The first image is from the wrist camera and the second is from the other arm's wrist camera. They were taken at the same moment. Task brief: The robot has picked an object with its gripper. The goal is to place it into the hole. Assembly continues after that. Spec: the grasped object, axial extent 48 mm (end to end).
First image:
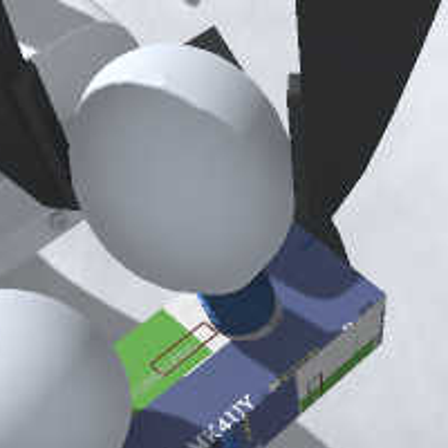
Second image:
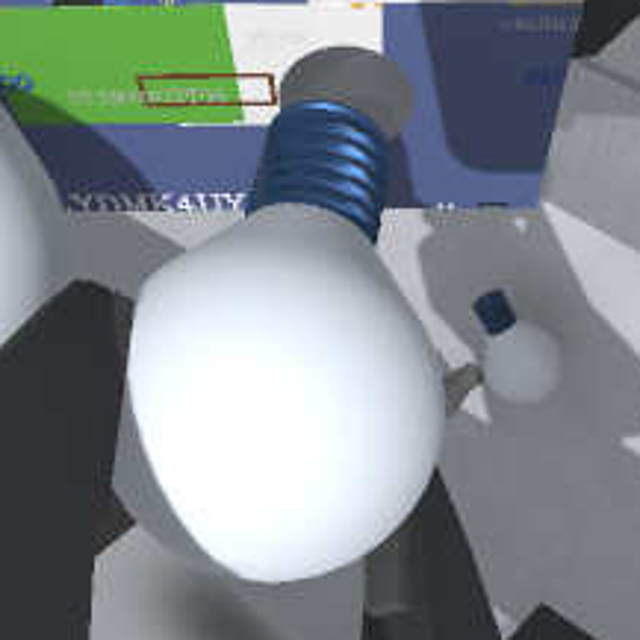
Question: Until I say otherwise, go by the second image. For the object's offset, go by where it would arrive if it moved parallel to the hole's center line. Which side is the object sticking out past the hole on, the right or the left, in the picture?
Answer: left
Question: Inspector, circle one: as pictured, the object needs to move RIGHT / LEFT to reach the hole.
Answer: Right
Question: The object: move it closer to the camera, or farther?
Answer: Closer
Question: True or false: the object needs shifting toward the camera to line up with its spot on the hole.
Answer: True
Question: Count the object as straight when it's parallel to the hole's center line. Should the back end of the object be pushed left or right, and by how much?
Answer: Right, 8°
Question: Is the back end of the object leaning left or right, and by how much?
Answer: Left, 8°
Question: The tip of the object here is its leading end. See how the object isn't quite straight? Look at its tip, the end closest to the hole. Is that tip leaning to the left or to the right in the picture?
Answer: Right
